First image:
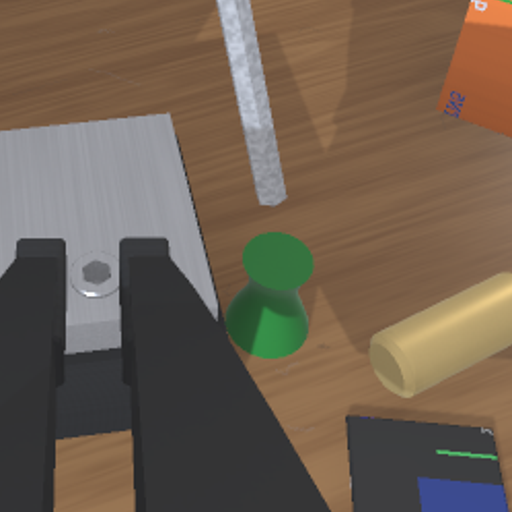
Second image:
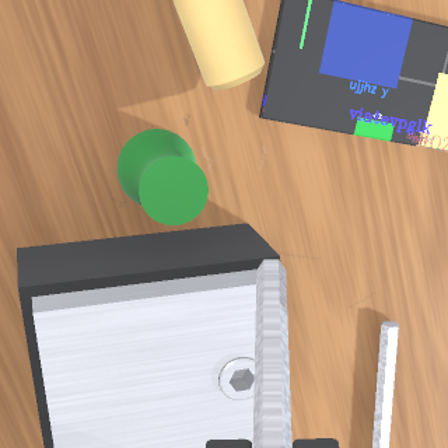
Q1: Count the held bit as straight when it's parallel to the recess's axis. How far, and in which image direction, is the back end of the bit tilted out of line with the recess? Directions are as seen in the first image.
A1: 14.5° to the left
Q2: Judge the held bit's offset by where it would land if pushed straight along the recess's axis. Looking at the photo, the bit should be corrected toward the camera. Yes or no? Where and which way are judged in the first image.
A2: Yes
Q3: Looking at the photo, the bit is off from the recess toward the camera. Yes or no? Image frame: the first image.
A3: No
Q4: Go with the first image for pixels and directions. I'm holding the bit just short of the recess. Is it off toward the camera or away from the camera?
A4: It's off away from the camera.
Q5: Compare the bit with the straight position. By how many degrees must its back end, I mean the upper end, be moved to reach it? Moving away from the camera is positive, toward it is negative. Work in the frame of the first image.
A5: -13.2°
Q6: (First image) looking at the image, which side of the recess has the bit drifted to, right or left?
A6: right
